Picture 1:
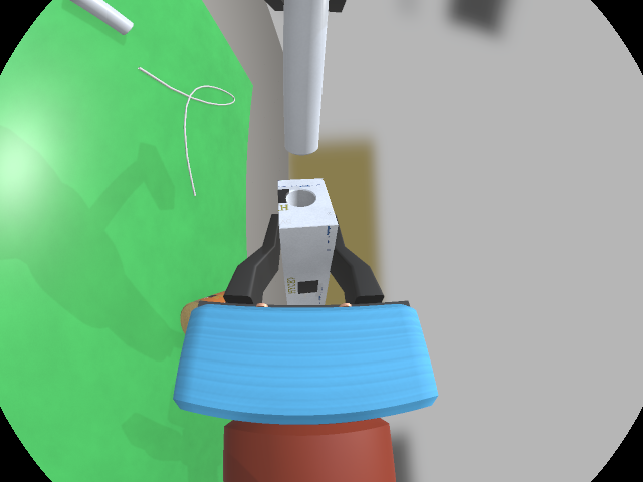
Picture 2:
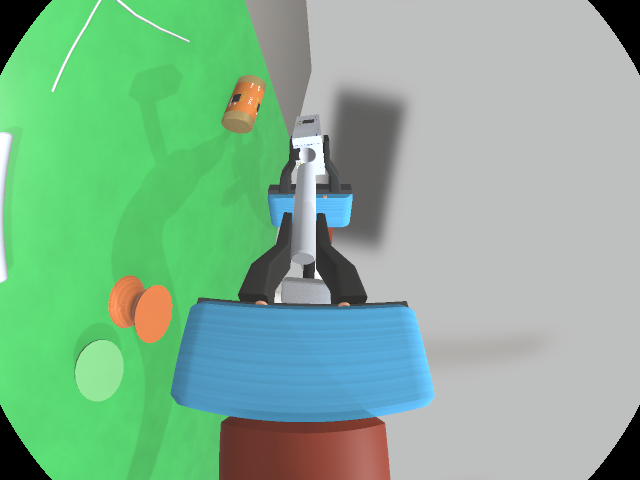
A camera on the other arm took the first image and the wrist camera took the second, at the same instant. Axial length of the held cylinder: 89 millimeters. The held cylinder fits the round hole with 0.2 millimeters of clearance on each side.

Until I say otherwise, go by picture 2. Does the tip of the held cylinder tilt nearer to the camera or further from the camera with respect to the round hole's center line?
Nearer
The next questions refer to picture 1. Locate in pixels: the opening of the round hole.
(300, 197)
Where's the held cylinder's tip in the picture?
(301, 147)
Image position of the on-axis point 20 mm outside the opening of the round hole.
(301, 163)
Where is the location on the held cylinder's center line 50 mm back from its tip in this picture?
(304, 38)
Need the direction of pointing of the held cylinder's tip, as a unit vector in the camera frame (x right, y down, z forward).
[-0.06, 0.59, 0.80]
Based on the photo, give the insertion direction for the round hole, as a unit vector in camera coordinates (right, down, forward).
[-0.07, 0.68, 0.73]
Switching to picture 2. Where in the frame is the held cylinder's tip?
(306, 169)
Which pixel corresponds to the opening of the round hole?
(307, 155)
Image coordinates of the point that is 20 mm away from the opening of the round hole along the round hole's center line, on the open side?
(306, 164)
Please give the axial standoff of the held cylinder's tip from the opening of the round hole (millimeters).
29 mm
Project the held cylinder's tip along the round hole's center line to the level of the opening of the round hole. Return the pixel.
(307, 155)
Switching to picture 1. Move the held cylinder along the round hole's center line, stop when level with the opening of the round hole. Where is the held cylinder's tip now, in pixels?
(300, 197)
